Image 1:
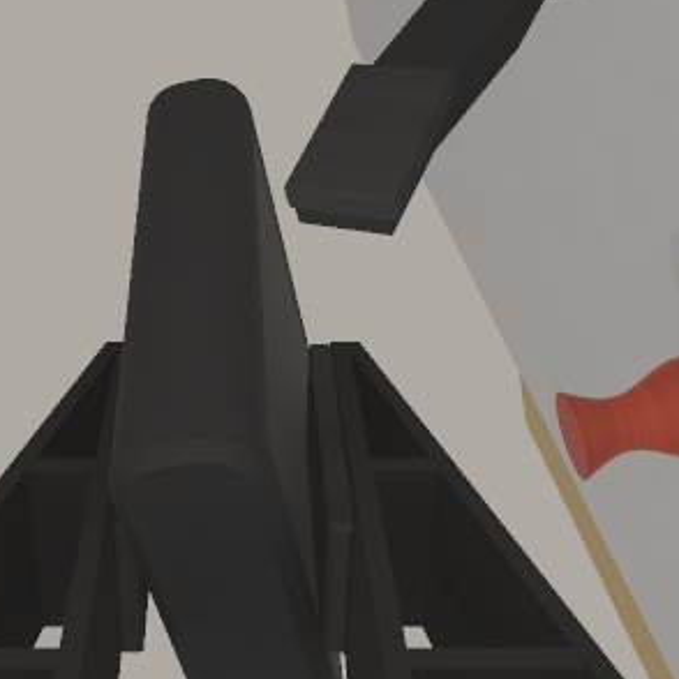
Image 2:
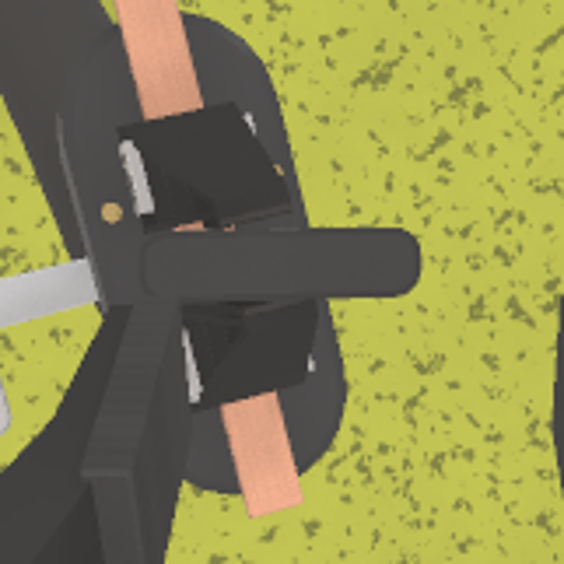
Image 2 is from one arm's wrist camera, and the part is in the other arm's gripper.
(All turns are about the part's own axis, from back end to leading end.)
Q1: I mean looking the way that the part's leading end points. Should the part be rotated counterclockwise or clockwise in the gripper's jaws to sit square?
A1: clockwise

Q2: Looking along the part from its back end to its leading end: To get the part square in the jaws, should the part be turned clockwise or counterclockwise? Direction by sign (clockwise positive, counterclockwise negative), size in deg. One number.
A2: 12

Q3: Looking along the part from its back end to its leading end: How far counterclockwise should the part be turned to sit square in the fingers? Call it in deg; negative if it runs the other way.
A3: -12
